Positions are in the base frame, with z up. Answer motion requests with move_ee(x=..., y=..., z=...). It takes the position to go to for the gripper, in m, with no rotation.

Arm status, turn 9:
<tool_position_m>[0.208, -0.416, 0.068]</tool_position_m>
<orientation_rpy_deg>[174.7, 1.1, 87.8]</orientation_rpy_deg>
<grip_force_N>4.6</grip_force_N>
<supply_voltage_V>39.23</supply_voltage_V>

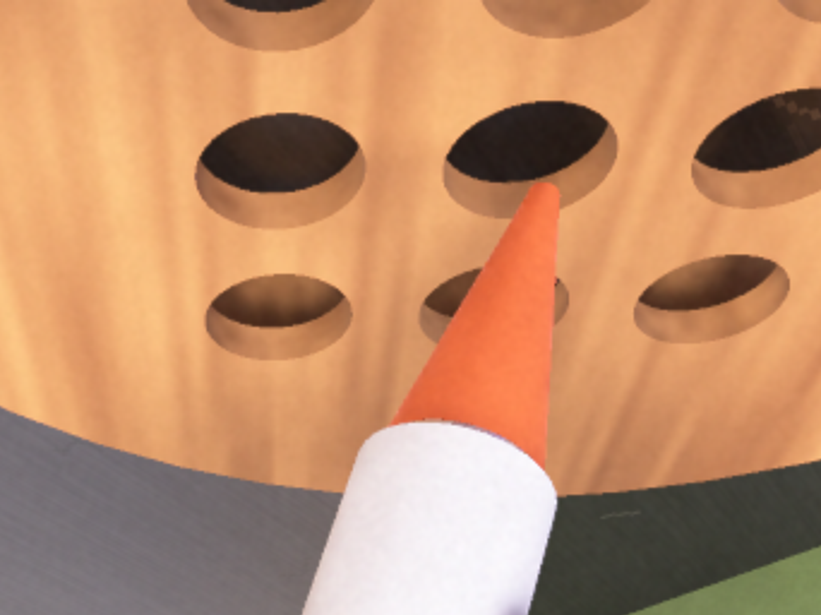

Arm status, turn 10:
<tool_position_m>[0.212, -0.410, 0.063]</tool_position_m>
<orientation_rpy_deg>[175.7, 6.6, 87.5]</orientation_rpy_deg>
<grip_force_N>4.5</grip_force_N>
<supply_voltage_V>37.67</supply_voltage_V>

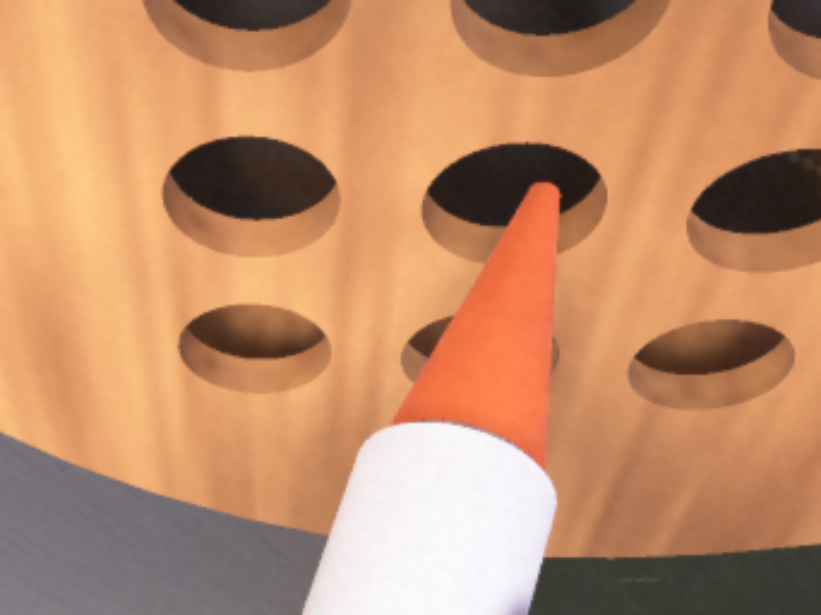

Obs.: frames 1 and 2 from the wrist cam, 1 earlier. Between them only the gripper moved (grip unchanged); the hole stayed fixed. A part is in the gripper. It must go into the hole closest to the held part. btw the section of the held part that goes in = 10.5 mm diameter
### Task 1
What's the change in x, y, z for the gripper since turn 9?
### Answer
[0.004, 0.006, -0.005]

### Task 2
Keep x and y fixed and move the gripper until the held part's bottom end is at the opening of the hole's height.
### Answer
move_ee(x=0.212, y=-0.410, z=0.063)

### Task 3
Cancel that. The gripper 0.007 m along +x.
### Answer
move_ee(x=0.219, y=-0.410, z=0.063)
